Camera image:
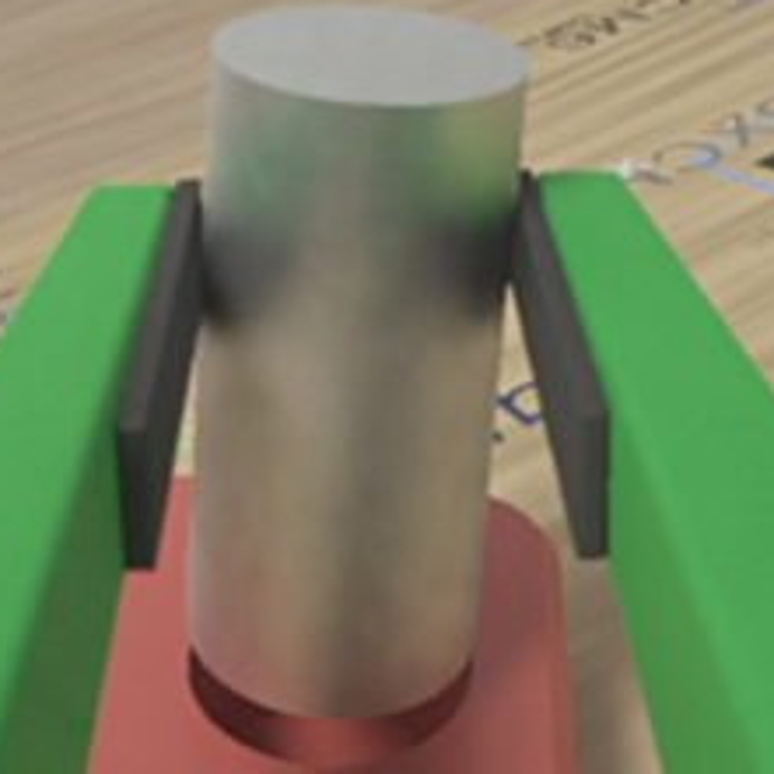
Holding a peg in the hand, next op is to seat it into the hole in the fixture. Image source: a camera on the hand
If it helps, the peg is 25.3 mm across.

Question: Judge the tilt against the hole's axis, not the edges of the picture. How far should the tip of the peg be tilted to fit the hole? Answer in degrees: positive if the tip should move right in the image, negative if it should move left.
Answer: +3°

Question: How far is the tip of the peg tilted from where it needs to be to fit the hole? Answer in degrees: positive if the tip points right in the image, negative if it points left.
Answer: -3°

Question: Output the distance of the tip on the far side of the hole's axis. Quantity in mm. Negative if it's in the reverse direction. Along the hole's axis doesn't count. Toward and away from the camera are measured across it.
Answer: -1.6

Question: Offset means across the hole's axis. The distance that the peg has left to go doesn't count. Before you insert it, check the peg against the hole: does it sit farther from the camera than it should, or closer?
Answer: Closer
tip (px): (330, 613)
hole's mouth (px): (329, 657)
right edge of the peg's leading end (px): (474, 620)
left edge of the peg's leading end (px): (186, 605)
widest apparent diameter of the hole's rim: 285 px
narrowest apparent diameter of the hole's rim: 198 px
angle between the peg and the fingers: 90 degrees

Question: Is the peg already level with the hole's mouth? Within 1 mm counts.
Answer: no
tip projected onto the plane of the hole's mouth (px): (330, 670)
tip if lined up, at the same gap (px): (330, 601)
